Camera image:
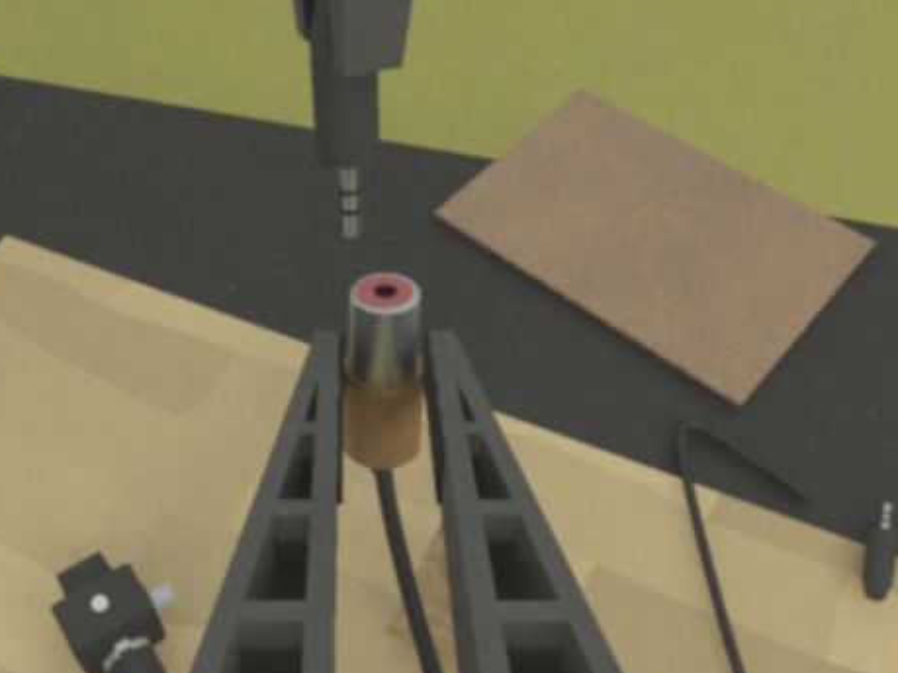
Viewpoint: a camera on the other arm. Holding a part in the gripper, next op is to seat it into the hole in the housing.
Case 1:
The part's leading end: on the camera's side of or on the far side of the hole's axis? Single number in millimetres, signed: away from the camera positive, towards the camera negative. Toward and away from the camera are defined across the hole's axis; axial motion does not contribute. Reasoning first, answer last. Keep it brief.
Tip at (350, 234), hole at (385, 291)
Gap along the axis ≈ 0.3 mm
Pushed straight in, it lands at (350, 235)
Its miss has a component of 55.4 px away from the camera
Scale that way ≈ 3.32 px/mm
Offset = 55.4 / 3.32 = 16.7 mm
=> 16.7
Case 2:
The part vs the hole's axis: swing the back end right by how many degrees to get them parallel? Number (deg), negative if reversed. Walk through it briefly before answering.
Tip at (350, 234)
20 mm back along its center line: (346, 120)
If it were straight, that would be at (350, 125)
The difference has a component of 4.7 px left
At about 6.3 px/mm, that's 4.7 / 6.3 = 0.7 mm
Its back end leans asin(0.7 / 20) = 2° that way, so its tip points right
=> 2
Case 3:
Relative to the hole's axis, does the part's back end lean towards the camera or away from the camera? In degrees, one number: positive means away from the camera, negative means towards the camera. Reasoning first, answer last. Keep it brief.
Tip at (350, 234)
20 mm back along its center line: (346, 120)
If it were straight, that would be at (350, 125)
The difference has a component of 4.6 px away from the camera
At about 2.75 px/mm, that's 4.6 / 2.75 = 1.7 mm
Its back end leans asin(1.7 / 20) = 5° that way, so its tip points towards the camera
=> 5
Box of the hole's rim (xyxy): [373, 284, 397, 298]
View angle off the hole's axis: 56°
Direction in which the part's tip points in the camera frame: [0.04, 0.84, 0.54]
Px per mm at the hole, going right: 6.4
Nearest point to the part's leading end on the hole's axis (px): (385, 289)
